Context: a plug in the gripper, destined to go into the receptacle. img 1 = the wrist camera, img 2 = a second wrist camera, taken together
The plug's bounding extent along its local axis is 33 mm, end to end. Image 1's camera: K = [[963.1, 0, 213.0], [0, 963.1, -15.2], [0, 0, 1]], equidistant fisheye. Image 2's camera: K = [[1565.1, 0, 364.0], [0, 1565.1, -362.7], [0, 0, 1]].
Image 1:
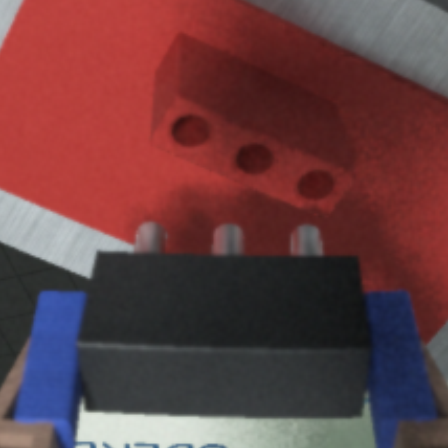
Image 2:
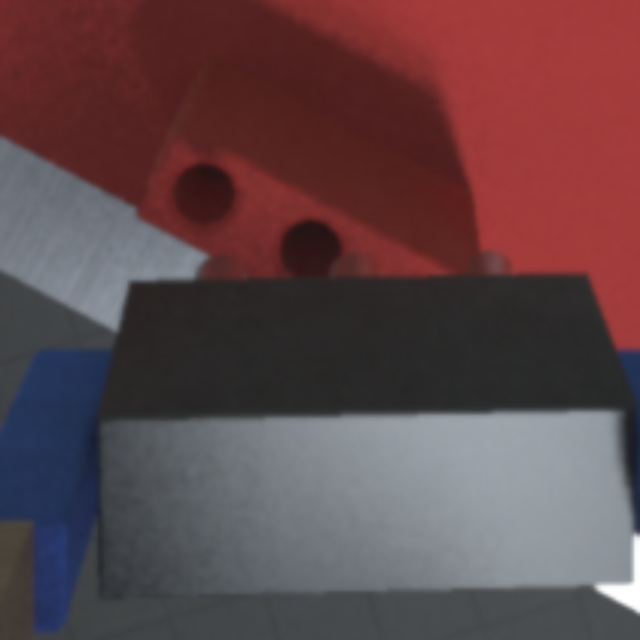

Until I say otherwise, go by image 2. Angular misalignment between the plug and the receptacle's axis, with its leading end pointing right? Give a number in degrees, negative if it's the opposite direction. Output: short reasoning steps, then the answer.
Leading end at (354, 277)
30 mm back along its center line: (367, 478)
If it were straight, that would be at (343, 467)
The difference has a component of 24.3 px right
At about 14.25 px/mm, that's 24.3 / 14.25 = 1.7 mm
Its back end leans asin(1.7 / 30) = 3° that way, so its leading end points left
Answer: -3
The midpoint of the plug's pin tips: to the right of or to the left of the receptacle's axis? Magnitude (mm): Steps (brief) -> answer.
Leading end at (354, 277), receptacle at (310, 253)
Gap along the axis ≈ 14.6 mm
Pushed straight in, it lands at (358, 212)
Its miss has a component of 44.1 px right
Scale that way ≈ 10.13 px/mm
Offset = 44.1 / 10.13 = 4.4 mm
Answer: 4.4 mm right
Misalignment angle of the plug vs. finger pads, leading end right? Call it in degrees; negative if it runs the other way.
-2
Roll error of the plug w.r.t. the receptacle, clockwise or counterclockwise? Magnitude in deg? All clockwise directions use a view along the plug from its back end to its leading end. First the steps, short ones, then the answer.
Across its leading end, its midline runs from (195, 280) to (512, 275)
Matched to the receptacle, that would run from (213, 207) to (493, 347)
So it's rolled about 28° counterclockwise
Answer: 28° counterclockwise
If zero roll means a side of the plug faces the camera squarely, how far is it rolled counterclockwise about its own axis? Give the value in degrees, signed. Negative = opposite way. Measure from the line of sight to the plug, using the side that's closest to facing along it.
-3
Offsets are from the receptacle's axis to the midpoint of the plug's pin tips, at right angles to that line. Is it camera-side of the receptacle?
Yes.
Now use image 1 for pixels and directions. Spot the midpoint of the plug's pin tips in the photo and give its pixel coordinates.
(228, 236)
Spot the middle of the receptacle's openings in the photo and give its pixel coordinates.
(254, 161)
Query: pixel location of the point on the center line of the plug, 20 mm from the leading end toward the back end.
(225, 320)
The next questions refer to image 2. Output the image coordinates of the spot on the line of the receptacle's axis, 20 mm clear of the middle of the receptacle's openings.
(297, 353)
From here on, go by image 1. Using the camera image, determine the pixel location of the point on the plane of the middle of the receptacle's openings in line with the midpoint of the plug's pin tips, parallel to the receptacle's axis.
(226, 182)
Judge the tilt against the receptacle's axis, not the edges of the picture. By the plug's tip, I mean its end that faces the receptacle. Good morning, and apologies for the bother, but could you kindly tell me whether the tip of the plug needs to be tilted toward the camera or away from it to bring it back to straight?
Toward
